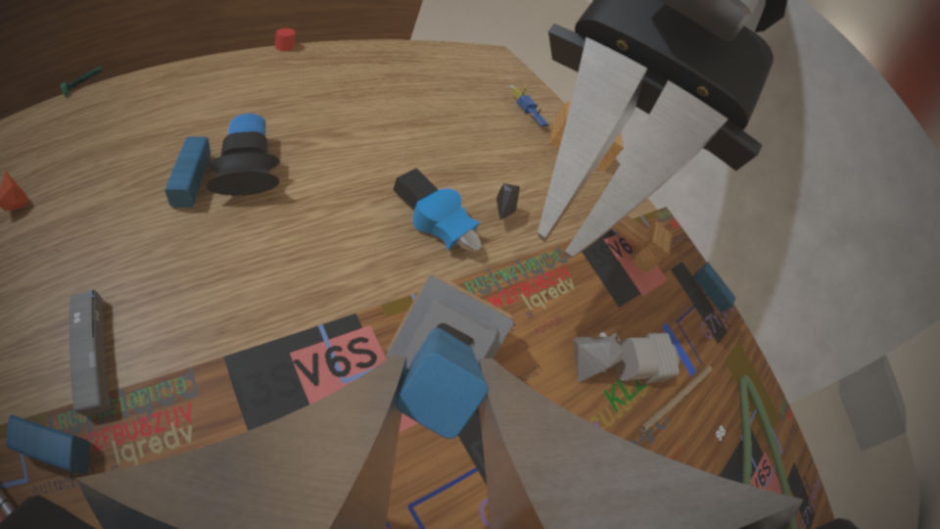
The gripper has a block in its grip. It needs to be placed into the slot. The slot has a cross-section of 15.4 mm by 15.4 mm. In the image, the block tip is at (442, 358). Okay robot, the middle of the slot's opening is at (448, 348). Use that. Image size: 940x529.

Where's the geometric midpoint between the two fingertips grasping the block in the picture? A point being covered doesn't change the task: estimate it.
(442, 372)
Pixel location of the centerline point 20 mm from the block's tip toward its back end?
(442, 374)
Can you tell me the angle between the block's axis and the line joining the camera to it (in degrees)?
12 degrees
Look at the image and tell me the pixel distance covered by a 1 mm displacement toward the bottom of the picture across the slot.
2.7
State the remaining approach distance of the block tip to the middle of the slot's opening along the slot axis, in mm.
Can't tell exactly when looking along the axis: probably 13 to 28 mm. A look from the side would settle it.
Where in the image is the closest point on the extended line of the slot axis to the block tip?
(449, 366)
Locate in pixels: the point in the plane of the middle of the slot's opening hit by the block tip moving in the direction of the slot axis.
(442, 341)
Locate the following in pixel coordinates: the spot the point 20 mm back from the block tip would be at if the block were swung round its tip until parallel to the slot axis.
(441, 378)
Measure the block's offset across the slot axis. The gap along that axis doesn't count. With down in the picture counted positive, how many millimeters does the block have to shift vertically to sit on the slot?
3 mm
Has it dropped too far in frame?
No
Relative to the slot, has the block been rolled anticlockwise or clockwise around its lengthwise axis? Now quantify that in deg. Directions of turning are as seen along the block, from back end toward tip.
Clockwise, 4 degrees
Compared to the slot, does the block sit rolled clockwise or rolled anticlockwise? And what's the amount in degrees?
Clockwise, 4 degrees
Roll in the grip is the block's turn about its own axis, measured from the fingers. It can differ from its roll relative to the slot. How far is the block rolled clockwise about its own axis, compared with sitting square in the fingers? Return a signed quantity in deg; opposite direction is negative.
31
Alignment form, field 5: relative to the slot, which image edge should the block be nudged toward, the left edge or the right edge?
Right edge
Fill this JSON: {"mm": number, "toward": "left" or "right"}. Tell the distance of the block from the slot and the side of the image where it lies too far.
{"mm": 2, "toward": "left"}
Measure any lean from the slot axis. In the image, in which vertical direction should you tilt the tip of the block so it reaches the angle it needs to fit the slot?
Up
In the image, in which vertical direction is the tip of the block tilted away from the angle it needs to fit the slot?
Down
